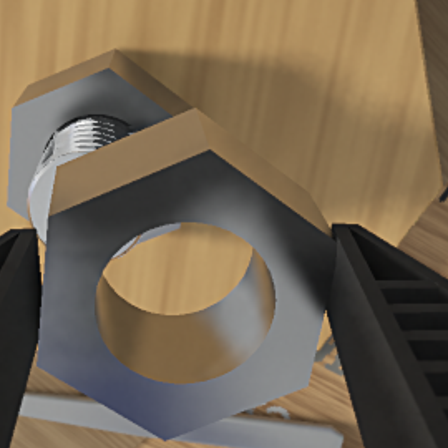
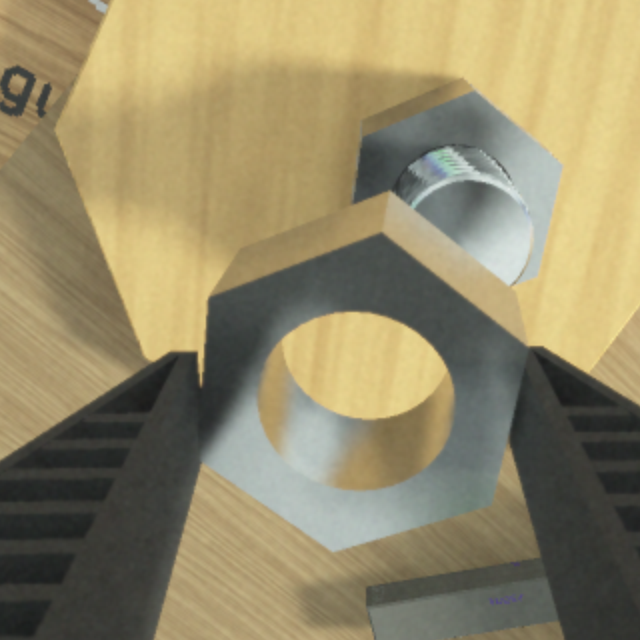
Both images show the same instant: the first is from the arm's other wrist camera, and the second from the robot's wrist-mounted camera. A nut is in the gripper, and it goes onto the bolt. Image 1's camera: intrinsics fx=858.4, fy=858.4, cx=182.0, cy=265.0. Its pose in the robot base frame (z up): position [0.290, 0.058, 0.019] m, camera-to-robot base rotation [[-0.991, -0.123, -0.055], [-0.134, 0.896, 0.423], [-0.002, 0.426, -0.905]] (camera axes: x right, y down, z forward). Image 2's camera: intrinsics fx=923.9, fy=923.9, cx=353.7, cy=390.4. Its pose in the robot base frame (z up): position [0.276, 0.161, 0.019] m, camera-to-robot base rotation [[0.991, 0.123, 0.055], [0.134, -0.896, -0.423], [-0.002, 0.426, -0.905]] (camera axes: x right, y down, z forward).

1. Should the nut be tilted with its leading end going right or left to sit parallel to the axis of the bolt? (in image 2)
Left
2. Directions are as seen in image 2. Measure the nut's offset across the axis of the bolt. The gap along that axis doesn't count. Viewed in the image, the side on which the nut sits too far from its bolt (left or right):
Left
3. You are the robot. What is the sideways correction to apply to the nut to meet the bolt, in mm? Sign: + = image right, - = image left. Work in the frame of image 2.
+18 mm
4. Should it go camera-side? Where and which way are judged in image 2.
Yes.
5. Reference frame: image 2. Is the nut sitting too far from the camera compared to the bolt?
Yes
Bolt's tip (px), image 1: [87, 210]
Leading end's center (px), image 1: [175, 245]
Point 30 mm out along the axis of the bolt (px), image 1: [67, 280]
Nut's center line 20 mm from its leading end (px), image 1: [185, 305]
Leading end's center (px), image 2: [366, 342]
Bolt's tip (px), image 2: [466, 244]
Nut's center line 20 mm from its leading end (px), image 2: [355, 404]
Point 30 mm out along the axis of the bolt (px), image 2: [489, 304]
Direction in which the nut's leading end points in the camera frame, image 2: [0.08, -0.43, 0.90]
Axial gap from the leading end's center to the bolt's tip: 30 mm
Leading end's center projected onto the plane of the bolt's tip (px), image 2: [364, 277]
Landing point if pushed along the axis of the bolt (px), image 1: [176, 181]
